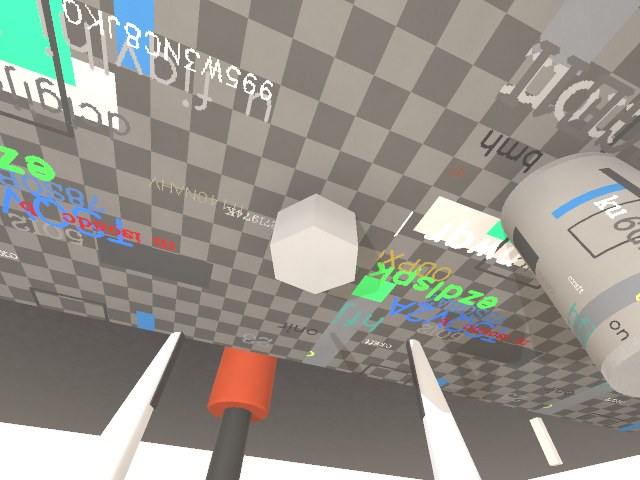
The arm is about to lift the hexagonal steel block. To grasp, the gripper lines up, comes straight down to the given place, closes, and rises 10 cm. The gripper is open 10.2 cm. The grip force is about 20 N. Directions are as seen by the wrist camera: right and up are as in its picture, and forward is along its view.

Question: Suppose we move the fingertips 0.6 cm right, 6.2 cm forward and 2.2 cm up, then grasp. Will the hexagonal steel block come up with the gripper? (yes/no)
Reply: no

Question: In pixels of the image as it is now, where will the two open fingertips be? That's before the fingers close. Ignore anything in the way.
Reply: (235, 271) and (387, 275)
